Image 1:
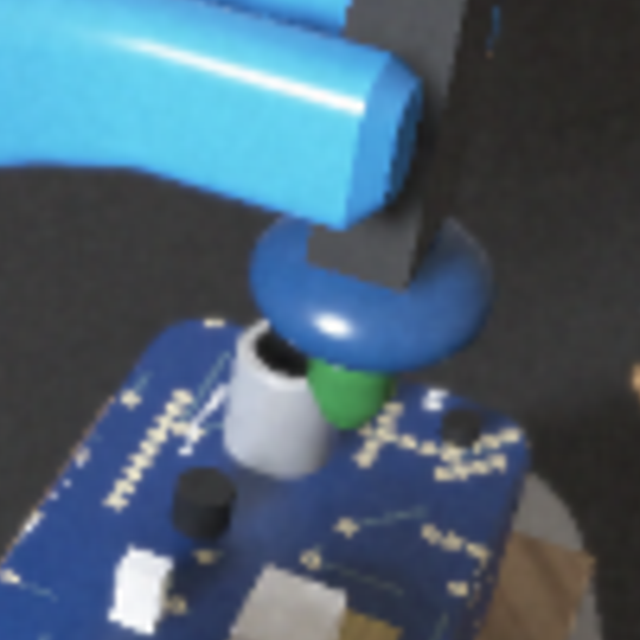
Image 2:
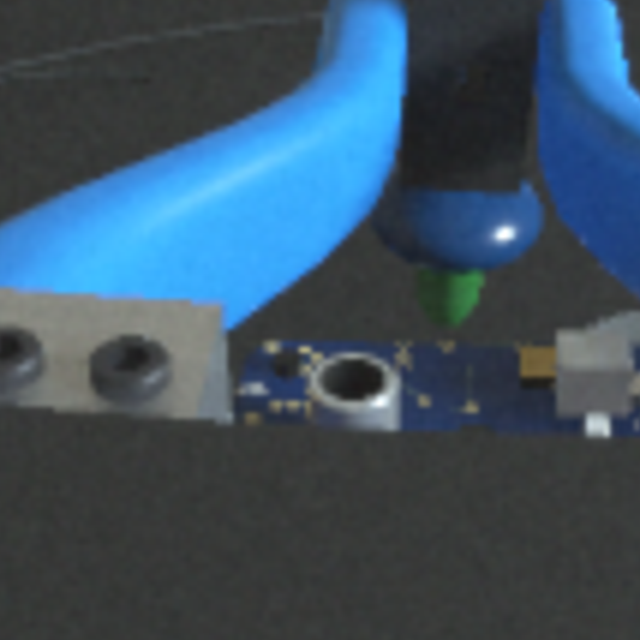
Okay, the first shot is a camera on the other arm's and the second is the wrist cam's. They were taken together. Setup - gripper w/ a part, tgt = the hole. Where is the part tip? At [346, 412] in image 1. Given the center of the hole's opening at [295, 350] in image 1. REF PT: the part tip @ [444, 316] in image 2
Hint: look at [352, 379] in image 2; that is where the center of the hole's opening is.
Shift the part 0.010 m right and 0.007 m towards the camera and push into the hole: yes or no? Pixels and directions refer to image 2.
No. That move goes the wrong way. Tilt the part's back end 3° left, pivoting on its leading end. Shift the part 0.010 m left and 0.007 m towards the camera. Then slide it straight in.
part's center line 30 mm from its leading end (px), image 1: [402, 119]
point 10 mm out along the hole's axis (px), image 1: [313, 259]
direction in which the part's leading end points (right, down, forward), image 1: [0.01, 0.74, 0.68]
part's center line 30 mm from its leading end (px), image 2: [467, 84]
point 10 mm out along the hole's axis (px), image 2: [351, 307]
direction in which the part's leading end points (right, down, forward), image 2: [-0.09, 0.91, 0.40]
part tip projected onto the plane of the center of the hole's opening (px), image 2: [444, 340]
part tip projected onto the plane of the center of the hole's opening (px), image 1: [339, 444]
